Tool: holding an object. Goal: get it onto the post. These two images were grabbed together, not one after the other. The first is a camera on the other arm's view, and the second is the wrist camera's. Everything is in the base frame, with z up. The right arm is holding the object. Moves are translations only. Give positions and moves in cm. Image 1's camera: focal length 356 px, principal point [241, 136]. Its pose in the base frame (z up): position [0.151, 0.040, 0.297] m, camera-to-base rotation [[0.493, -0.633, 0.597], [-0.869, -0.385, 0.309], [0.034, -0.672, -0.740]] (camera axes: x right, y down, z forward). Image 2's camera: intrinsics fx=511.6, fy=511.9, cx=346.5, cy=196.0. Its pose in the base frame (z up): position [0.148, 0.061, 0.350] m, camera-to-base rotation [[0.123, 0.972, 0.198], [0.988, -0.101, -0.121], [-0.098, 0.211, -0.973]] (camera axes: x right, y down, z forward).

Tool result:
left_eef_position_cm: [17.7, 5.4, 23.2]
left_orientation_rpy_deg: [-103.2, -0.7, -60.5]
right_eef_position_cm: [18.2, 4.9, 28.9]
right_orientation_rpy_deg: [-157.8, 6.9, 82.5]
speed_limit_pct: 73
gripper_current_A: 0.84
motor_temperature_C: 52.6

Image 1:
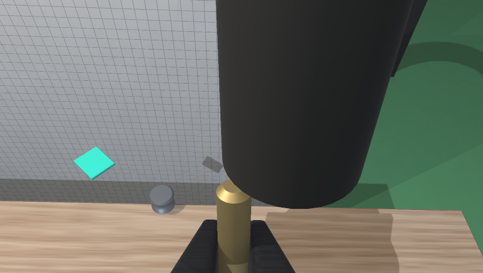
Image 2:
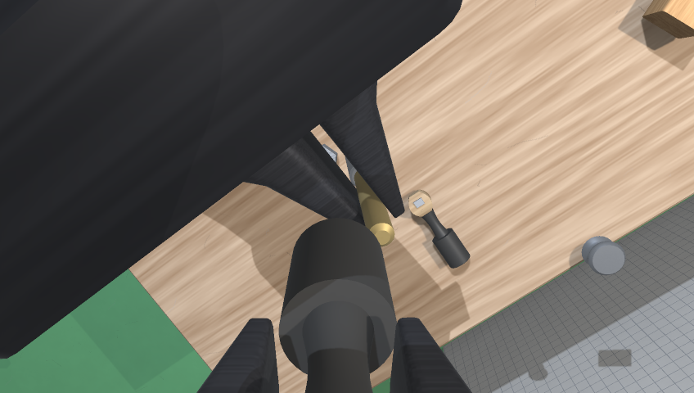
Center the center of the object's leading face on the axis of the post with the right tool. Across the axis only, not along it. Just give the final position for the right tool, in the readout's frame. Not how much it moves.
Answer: [18.4, 5.8, 28.7]
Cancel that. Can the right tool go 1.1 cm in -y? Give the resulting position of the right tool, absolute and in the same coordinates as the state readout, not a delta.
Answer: [18.2, 3.8, 28.9]
